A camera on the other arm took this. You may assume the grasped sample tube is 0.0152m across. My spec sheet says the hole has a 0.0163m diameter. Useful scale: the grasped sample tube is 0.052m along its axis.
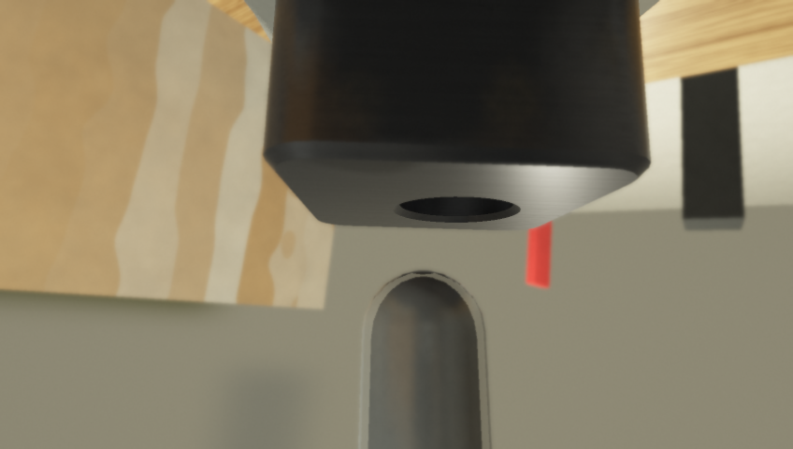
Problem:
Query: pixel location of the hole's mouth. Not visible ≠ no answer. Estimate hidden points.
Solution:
[455, 211]
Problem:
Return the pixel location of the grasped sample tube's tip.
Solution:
[423, 272]
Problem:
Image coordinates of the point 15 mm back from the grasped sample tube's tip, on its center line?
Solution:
[424, 398]
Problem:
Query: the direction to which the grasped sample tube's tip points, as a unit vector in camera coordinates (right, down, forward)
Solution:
[0.01, -0.95, 0.30]
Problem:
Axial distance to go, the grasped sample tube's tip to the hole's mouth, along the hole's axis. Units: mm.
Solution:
9.2 mm
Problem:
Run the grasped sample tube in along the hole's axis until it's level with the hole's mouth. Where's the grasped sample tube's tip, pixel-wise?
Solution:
[424, 202]
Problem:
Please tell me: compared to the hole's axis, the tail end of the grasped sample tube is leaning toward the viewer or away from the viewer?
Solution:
Toward
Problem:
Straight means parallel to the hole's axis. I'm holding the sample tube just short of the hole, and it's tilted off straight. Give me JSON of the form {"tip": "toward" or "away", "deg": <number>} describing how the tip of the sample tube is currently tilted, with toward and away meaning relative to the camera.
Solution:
{"tip": "away", "deg": 8}
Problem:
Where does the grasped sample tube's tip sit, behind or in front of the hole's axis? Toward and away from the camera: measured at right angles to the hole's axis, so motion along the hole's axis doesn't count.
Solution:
In front
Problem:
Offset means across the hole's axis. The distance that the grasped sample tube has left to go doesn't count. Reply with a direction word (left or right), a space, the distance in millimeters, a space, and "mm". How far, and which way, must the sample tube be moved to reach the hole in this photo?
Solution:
right 4.3 mm
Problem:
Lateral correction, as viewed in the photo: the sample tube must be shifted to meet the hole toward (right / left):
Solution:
Right
